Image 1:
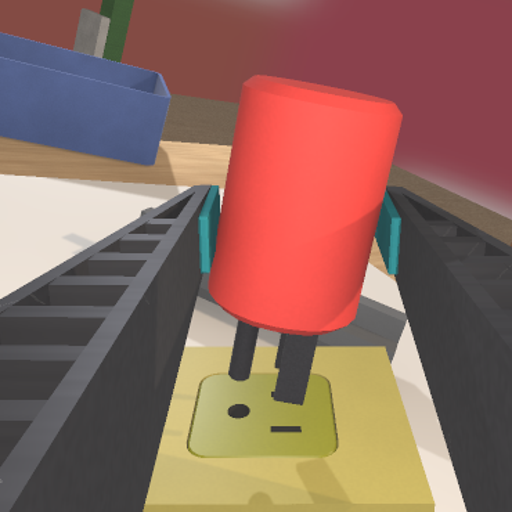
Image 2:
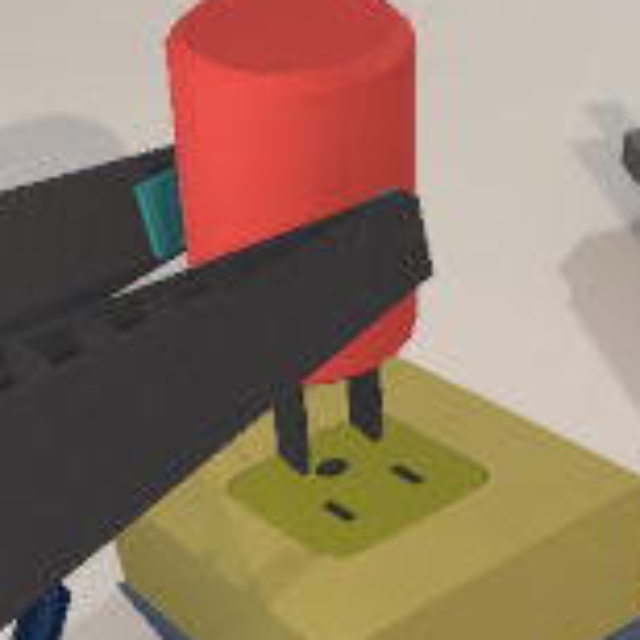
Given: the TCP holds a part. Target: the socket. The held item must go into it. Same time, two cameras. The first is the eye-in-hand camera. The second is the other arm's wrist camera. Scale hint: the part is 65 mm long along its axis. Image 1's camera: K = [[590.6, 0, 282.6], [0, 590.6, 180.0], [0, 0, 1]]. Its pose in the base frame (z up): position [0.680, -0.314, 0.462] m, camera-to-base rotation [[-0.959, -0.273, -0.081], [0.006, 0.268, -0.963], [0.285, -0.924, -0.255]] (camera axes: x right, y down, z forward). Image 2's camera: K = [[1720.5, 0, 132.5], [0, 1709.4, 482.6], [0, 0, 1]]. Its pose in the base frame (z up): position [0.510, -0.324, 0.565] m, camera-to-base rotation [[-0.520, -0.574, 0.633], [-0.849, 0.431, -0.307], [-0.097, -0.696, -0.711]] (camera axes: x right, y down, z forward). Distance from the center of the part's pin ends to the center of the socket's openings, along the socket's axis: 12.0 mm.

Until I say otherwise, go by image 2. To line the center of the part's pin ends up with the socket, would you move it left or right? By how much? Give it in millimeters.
Right, 4.8 mm
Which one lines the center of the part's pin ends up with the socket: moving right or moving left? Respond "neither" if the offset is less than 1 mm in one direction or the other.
Right
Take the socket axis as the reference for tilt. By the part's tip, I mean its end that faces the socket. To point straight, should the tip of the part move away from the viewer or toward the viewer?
toward
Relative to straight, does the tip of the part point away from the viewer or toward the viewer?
away
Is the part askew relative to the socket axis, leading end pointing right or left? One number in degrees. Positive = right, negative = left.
-7
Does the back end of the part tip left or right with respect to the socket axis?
Right
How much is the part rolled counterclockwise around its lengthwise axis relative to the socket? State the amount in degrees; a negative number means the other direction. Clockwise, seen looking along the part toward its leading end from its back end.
-1
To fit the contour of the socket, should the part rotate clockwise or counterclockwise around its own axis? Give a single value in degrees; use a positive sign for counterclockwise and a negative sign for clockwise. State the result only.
1
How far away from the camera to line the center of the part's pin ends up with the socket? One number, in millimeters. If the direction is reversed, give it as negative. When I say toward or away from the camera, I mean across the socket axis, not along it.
3.1
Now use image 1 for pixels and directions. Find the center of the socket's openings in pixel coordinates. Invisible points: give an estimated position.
(263, 411)
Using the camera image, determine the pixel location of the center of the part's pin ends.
(264, 381)
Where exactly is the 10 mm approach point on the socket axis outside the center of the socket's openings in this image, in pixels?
(263, 373)
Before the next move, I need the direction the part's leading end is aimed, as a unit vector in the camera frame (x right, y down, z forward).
[-0.19, 0.96, 0.22]
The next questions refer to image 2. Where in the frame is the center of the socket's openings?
(353, 480)
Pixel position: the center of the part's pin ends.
(309, 431)
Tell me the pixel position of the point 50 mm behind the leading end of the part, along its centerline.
(293, 129)
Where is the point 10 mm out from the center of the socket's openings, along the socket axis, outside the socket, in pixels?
(342, 425)
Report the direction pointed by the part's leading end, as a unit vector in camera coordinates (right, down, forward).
[0.11, 0.77, 0.63]
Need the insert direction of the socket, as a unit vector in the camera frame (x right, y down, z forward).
[0.24, 0.83, 0.50]
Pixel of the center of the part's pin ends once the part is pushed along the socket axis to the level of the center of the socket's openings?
(324, 498)
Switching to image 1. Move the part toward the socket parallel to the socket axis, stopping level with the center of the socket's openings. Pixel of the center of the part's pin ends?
(265, 427)
